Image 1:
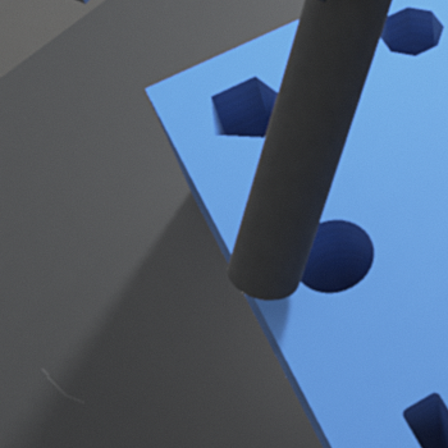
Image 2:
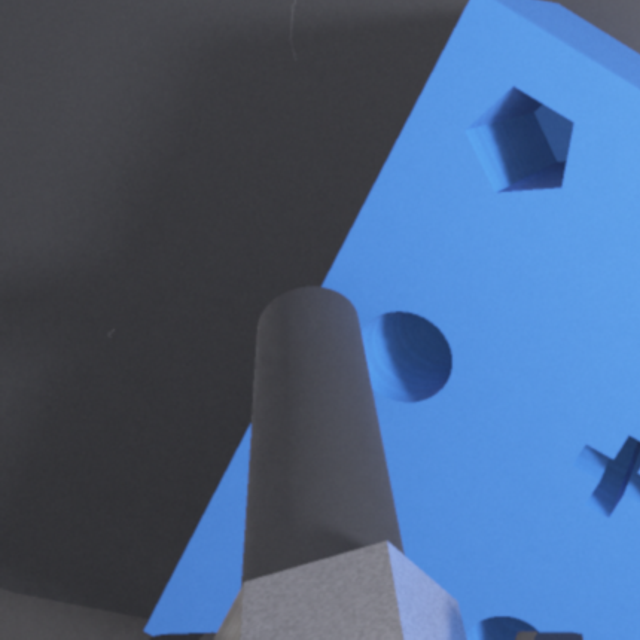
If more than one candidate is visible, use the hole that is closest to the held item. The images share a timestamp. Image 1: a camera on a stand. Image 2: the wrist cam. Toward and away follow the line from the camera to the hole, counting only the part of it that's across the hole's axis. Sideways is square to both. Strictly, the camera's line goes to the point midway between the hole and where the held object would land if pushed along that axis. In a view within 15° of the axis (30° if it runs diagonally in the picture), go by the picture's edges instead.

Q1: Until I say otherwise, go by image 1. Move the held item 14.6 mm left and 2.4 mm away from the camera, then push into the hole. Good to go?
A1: No. That move goes the wrong way. Tilt the held item's back end 28 degrees left and 17 degrees toward the camera, pivoting on its tip. Shift the held item 14.6 mm right and 2.4 mm away from the camera. Then push it straight in.
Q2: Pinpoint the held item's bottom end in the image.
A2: (262, 279)
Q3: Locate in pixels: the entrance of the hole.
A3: (333, 255)
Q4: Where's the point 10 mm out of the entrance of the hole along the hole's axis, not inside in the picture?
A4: (326, 231)
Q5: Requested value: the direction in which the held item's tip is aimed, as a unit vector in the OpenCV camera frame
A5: [-0.32, 0.85, 0.42]
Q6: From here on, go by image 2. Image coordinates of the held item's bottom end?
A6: (309, 324)
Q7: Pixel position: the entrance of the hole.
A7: (404, 357)
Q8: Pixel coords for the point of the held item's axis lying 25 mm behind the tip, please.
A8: (314, 397)
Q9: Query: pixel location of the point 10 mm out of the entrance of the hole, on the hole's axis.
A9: (374, 381)
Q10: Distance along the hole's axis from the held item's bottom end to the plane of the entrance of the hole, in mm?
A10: 4.9 mm
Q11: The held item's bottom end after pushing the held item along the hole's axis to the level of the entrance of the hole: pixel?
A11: (327, 314)
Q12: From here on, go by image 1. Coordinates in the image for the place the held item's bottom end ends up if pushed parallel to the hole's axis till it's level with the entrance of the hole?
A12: (267, 290)
